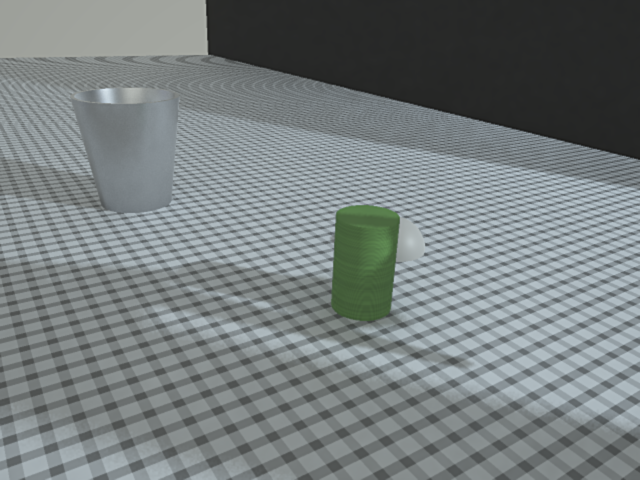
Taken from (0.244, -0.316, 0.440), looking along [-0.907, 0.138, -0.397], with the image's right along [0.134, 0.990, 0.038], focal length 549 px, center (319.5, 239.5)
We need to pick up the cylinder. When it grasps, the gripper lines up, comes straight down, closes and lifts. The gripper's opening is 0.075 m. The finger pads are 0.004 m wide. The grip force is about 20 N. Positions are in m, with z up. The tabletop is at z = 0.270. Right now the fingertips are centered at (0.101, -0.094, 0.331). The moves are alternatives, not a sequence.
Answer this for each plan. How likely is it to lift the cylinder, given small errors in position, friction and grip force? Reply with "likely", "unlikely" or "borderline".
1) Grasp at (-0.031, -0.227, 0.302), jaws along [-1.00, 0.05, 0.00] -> unlikely
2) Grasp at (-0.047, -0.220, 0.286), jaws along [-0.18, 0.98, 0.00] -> unlikely
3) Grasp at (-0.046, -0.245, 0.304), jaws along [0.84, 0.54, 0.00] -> likely
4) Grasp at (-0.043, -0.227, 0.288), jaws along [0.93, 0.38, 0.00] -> unlikely
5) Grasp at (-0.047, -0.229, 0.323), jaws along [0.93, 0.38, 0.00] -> unlikely
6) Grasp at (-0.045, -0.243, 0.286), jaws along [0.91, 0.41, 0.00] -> likely
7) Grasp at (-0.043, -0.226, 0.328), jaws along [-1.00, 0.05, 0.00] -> unlikely
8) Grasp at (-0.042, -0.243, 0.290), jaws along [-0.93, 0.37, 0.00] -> likely
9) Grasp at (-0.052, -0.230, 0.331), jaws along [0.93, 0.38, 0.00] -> unlikely
